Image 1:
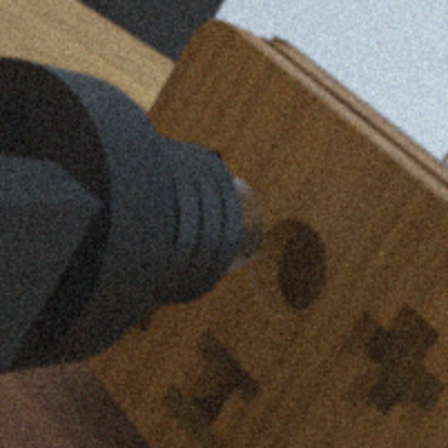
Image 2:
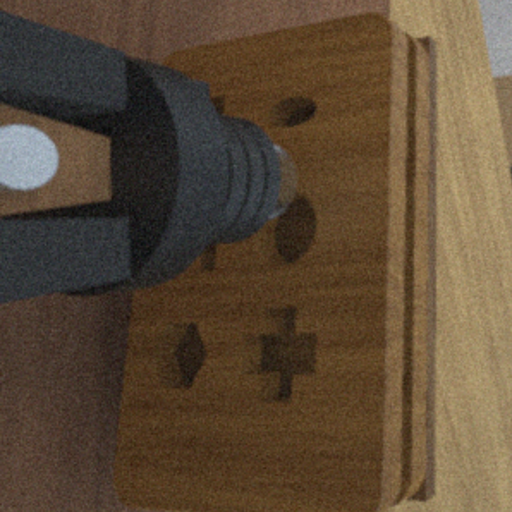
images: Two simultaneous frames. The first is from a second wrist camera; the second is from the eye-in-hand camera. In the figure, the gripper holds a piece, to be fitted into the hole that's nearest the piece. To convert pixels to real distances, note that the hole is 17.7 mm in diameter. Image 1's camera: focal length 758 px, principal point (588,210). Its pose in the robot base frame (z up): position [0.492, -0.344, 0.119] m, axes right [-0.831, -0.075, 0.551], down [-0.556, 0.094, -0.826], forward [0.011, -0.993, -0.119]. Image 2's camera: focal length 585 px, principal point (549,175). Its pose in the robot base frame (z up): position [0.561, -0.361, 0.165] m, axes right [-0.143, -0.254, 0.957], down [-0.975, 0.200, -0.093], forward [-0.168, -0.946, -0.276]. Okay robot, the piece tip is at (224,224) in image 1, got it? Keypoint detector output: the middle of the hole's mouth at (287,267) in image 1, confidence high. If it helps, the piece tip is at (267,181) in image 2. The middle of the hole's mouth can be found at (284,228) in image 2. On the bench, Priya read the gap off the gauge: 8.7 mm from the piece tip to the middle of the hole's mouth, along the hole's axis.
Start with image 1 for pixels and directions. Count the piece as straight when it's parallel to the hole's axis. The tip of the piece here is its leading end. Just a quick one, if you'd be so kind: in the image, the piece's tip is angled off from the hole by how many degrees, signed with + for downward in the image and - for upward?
-4°

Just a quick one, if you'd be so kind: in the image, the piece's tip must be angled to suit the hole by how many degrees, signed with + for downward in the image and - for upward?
+4°

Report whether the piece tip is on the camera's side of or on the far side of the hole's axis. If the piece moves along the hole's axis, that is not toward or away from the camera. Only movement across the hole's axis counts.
far side

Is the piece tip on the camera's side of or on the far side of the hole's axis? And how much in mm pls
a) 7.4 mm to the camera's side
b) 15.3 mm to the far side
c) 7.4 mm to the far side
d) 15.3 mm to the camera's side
c

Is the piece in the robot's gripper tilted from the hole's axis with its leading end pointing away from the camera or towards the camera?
away
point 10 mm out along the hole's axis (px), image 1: (243,264)
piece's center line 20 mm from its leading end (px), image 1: (127,220)
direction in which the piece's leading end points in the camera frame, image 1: [0.28, 0.05, 0.96]
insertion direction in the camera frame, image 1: [0.39, 0.13, 0.91]
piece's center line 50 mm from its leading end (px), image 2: (17,168)
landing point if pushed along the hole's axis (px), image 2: (293,188)
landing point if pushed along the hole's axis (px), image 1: (262,229)

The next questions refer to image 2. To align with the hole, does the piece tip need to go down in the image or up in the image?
down

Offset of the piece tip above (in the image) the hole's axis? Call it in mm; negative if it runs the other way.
9.9
